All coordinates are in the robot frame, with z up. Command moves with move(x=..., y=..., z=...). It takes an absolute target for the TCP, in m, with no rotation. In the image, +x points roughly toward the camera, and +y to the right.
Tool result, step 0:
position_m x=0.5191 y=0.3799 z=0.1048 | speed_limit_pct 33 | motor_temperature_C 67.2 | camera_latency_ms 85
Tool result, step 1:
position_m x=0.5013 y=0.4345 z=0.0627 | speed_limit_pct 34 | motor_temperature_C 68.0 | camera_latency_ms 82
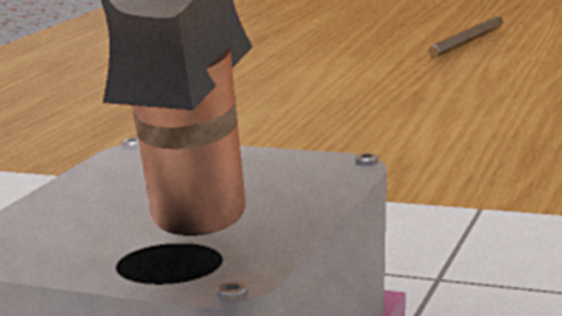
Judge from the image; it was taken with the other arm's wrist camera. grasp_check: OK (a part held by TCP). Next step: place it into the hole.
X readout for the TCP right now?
0.5013 m

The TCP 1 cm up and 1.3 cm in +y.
move(x=0.5013, y=0.4475, z=0.0727)

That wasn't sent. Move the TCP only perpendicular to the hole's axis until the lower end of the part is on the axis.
move(x=0.5062, y=0.4289, z=0.0627)

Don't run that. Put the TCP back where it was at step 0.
move(x=0.5191, y=0.3799, z=0.1048)
